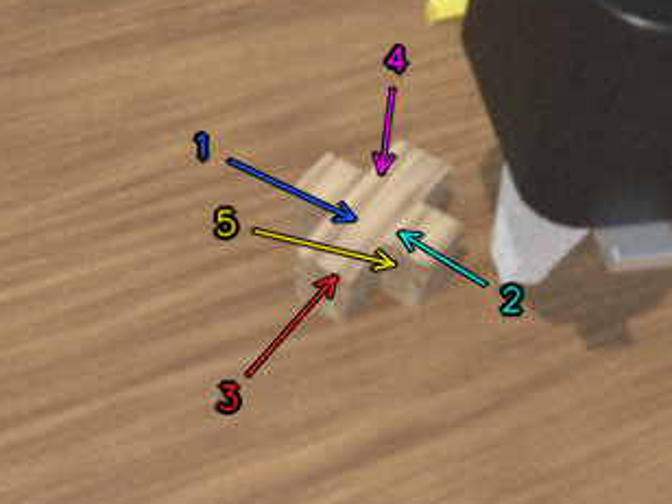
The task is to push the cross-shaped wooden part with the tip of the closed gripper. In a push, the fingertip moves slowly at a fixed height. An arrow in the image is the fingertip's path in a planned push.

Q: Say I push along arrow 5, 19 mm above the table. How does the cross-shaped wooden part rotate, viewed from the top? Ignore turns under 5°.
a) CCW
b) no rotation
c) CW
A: a
